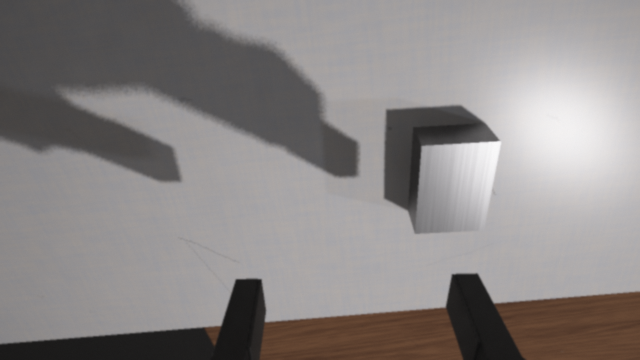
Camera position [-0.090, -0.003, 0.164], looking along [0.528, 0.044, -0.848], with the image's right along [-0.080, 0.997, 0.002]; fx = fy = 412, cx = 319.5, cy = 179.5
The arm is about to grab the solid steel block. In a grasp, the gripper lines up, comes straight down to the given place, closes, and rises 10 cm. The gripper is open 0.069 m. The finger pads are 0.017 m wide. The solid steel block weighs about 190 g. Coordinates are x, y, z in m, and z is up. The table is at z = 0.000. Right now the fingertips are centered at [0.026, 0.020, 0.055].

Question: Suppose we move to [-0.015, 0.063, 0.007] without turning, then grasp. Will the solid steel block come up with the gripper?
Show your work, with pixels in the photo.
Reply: Open fingertips: [378, 146] and [540, 142]
Their height above the table: 0.007 m
Way in: clear.
The fingers overlap it by 0.011 m from their tips.
Width at the pads: 0.031 m
Once gripped, the pads press on it head-on.
Weight: about 190 g
Center of mass: [449, 180], 0.018 m horizontally from the middle of where it's gripped
The pads can hold that.
Answer: Yes

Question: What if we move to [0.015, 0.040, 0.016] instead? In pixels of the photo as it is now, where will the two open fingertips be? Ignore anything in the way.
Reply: [319, 212] and [474, 208]

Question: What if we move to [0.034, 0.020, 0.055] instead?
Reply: [263, 309] and [443, 305]

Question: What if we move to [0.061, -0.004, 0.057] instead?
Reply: [205, 352] and [372, 348]

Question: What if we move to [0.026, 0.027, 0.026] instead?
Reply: [287, 243] and [445, 239]

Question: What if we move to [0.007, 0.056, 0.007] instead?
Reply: [356, 188] and [508, 184]

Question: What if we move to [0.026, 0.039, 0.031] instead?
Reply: [315, 254] and [477, 250]

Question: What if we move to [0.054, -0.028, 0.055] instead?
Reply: [145, 337] and [314, 333]
